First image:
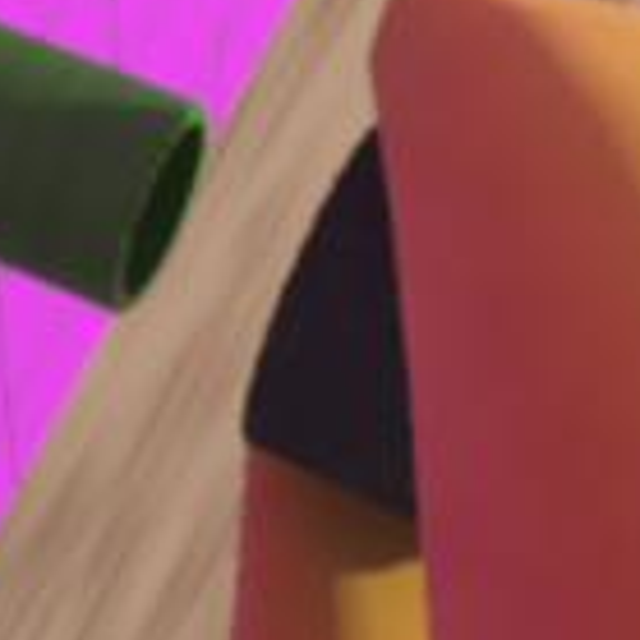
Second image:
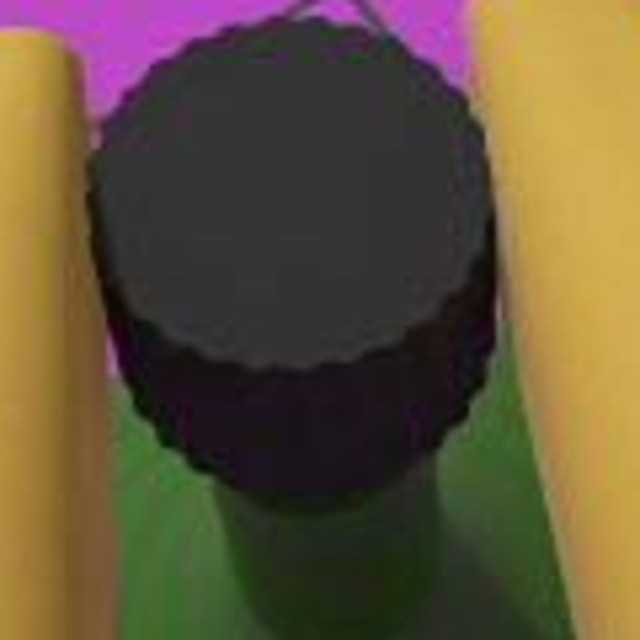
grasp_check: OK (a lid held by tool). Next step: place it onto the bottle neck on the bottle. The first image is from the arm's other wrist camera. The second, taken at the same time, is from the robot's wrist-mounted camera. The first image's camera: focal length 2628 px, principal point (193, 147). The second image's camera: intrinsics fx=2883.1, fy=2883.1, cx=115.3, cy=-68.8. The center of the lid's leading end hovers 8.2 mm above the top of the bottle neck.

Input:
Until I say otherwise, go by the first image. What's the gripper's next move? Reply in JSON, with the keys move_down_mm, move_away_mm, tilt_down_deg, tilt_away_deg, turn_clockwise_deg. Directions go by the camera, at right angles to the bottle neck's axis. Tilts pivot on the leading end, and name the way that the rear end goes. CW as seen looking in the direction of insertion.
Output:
{"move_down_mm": -0.2, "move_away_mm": -0.1, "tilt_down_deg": -2, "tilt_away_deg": 0, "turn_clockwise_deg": 0}
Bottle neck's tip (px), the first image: (163, 209)
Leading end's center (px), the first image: (319, 277)
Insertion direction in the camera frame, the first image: [-0.90, -0.37, 0.22]
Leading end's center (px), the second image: (304, 324)
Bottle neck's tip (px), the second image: (313, 410)
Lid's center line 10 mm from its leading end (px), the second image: (290, 209)
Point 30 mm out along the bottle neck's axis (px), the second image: (254, 48)
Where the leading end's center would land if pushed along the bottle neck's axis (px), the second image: (318, 410)
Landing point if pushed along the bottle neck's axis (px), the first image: (163, 213)
